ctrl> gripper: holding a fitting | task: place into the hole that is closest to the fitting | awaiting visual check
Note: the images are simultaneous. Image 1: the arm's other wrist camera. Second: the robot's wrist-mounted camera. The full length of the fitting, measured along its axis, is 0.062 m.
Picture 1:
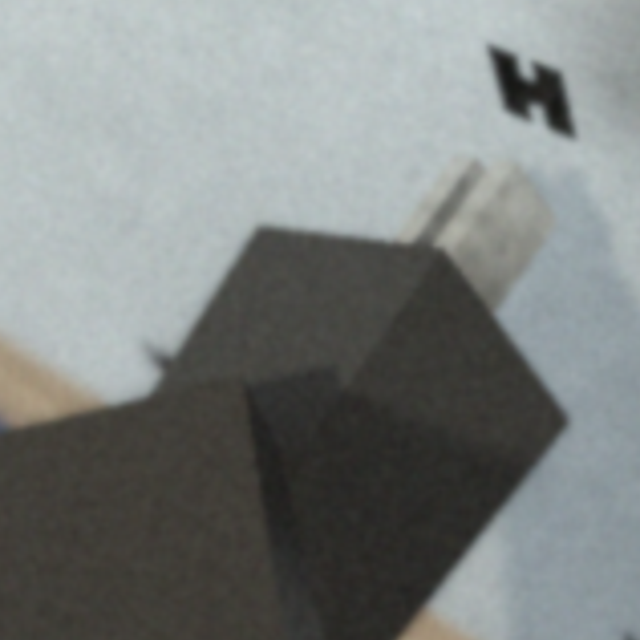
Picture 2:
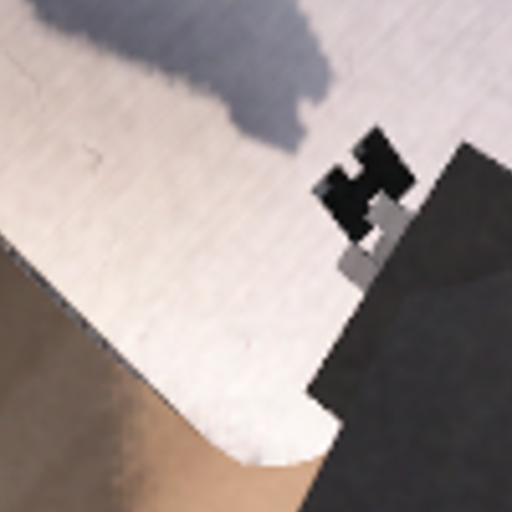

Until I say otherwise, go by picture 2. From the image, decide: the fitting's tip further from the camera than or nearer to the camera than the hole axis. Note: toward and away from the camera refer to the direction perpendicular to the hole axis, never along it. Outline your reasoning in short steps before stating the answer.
Picture 2: leading end at (387, 246), hole at (365, 185)
Picture 1: leading end at (507, 186), hole at (532, 92)
Let g be the gap along the axis, d the offset away from picture 2's camera, and s the offset downward in picture 2
s ≈ 1.7 mm
In picture 2 it looks 2.1 mm out along the axis: 0.67 g + 0.75 d - 0.01 s = 2.1
In picture 1 it looks 3.6 mm out along the axis: 0.85 g - 0.3 d - 0.43 s = 3.6
Solving: g = 4.6 mm, d = -1.3 mm
Answer: Nearer
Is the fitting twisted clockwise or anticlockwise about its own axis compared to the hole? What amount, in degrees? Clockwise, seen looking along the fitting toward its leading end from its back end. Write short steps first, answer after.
Across its leading end, its midline runs from (363, 282) to (410, 209)
Matched to the hole, that would run from (355, 275) to (418, 216)
So it's rolled about 18° anticlockwise
Answer: 18° anticlockwise
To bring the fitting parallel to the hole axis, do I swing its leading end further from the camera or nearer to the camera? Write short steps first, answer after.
If it were straight, the fitting would be seen about 43° from end-on
It's seen about 36° from end-on
Its back end leans 43 - 36 = 7° nearer to the camera, so its leading end points further from the camera
Answer: Nearer
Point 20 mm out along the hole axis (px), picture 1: (223, 404)
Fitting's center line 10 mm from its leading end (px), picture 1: (378, 368)
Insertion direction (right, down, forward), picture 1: [0.68, -0.72, 0.13]
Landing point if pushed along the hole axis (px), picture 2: (325, 207)
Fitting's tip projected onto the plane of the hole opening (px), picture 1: (572, 120)
